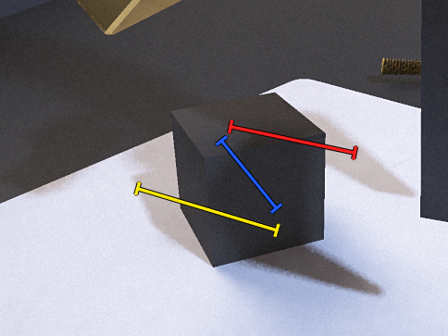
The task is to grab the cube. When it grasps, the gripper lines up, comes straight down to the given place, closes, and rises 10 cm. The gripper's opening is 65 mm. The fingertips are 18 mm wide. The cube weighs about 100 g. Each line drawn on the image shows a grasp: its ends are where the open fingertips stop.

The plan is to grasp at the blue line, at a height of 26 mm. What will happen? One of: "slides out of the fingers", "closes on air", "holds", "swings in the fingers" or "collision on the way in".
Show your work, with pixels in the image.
Open fingertips: (221, 140) and (276, 208)
Way in: clear.
The fingers overlap it by 23 mm from their tips.
Width at the pads: 48 mm
Once gripped, the pads press on it head-on.
Weight: about 100 g
Center of mass: (246, 174), 0 mm horizontally from the middle of where it's gripped
The pads can hold that.
Answer: holds
